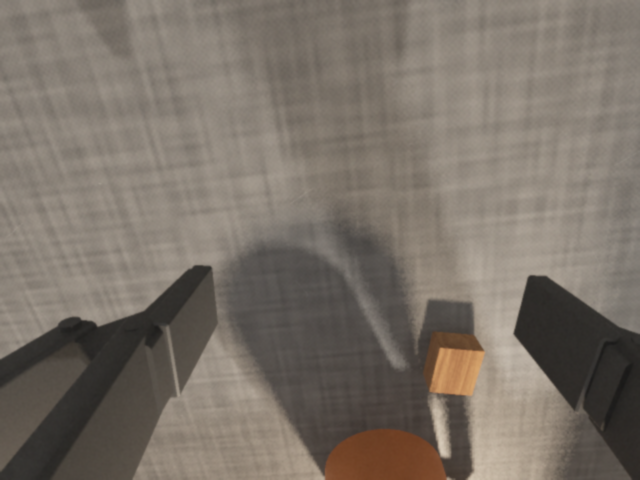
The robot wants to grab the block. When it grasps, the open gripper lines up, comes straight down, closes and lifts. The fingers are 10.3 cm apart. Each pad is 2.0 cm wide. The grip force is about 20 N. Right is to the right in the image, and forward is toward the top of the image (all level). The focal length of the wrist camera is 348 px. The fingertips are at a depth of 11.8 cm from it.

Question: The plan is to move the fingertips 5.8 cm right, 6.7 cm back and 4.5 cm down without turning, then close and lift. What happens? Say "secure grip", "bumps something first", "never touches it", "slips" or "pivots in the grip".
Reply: never touches it

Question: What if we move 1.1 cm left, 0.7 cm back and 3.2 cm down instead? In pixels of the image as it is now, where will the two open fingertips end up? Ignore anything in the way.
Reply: (214, 273) and (452, 280)

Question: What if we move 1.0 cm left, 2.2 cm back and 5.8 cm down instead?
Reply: (235, 275) and (433, 282)

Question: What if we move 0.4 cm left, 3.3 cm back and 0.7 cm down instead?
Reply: (220, 359) and (482, 368)
